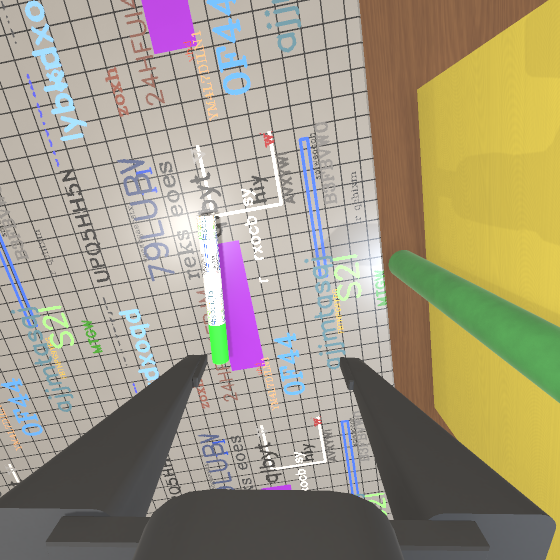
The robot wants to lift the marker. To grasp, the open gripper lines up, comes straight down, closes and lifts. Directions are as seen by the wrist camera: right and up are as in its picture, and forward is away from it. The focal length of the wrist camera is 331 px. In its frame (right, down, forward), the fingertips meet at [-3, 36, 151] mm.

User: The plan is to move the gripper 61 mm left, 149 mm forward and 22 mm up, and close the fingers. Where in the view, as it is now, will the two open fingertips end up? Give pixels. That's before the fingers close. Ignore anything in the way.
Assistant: [176, 294] and [243, 296]

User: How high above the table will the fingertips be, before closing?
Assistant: 15 mm

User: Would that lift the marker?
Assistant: No.

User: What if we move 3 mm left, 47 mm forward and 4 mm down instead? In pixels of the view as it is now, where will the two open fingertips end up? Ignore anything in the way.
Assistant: [219, 346] and [320, 348]

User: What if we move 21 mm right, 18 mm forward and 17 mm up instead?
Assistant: [257, 315] and [374, 318]

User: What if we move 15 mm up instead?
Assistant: [207, 326] and [339, 328]

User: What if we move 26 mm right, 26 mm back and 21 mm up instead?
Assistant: [262, 320] and [421, 323]

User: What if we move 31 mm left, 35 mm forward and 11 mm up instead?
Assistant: [165, 324] and [272, 326]

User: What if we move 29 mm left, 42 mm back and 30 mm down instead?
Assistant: [90, 481] and [273, 483]

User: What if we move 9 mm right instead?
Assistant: [227, 358] and [359, 360]
